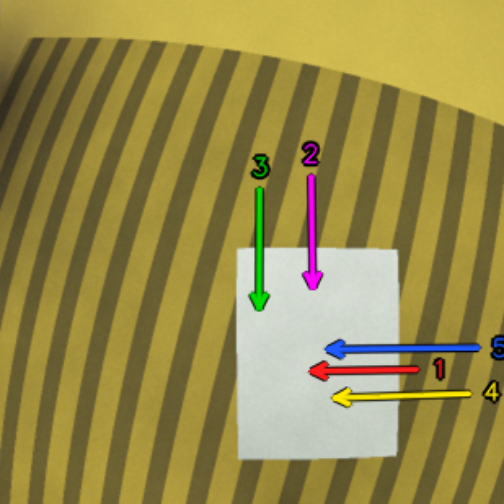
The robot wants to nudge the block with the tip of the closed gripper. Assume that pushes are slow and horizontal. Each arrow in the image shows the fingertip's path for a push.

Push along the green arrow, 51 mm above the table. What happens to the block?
It slides, and turns counterclockwise by about 10° (seen from above).
